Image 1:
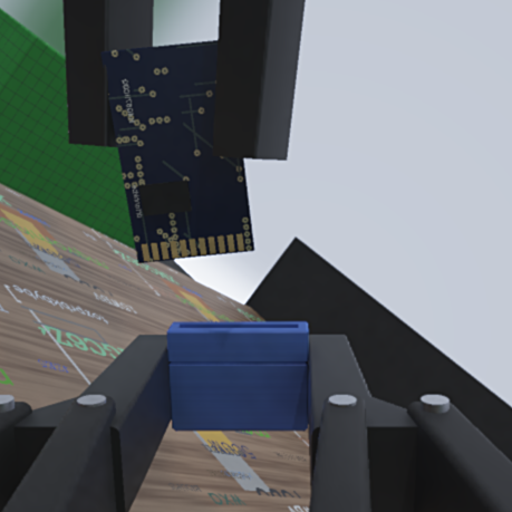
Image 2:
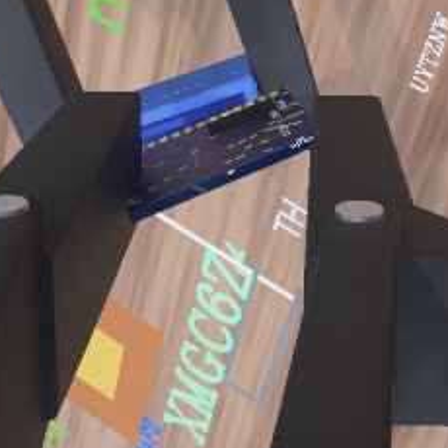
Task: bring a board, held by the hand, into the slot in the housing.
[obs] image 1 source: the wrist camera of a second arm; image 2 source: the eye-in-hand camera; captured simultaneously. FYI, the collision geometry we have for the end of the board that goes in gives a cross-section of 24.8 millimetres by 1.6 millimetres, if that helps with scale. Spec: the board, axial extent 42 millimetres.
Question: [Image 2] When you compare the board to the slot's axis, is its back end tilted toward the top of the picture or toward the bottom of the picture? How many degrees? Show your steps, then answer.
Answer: Tip at (212, 123)
30 mm back along its center line: (222, 159)
If it were straight, that would be at (204, 177)
The difference has a component of 17.1 px toward the top of the picture
At about 7.5 px/mm, that's 17.1 / 7.5 = 2.3 mm
Its back end leans asin(2.3 / 30) = 4° that way, so its tip points toward the bottom of the picture
Answer: 4° up

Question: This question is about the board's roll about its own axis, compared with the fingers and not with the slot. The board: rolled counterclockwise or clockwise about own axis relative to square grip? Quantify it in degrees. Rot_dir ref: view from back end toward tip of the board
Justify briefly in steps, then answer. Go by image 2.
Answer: Across its tip, its midline runs from (136, 154) to (287, 91)
Square in the fingers, that would run from (129, 123) to (293, 122)
So it's rolled about 23° counterclockwise
Answer: 23° counterclockwise

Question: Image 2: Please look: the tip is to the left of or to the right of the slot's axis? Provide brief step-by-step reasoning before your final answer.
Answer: Tip at (212, 123), slot at (170, 126)
Gap along the axis ≈ 15.9 mm
Pushed straight in, it lands at (215, 100)
Its miss has a component of 45.0 px right
Scale that way ≈ 6.1 px/mm
Offset = 45.0 / 6.1 = 7.4 mm
Answer: Right

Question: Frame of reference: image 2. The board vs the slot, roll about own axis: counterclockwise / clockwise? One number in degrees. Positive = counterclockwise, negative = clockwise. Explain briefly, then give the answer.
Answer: Across its tip, its midline runs from (136, 154) to (287, 91)
Matched to the slot, that would run from (134, 151) to (288, 95)
So it's rolled about 3° counterclockwise
Answer: 3

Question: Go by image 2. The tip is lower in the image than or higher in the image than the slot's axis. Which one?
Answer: Higher

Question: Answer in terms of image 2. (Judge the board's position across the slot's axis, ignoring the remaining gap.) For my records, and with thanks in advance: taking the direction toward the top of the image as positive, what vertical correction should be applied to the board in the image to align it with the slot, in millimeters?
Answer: -4.3 mm

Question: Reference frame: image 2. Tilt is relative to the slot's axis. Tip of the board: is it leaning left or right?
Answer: Left.

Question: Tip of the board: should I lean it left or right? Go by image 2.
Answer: Right.
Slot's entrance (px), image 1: (238, 326)
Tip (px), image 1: (196, 256)
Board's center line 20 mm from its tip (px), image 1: (182, 160)
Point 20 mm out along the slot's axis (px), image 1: (236, 235)
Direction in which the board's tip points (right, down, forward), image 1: [0.10, 0.94, 0.33]
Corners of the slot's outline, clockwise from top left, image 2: (91, 143), (243, 91), (250, 110), (98, 161)
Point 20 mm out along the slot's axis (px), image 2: (162, 158)
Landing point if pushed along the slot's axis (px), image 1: (199, 328)

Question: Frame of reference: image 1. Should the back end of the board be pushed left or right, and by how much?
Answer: Right, 6°

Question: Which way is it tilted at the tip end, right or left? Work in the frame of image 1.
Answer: right
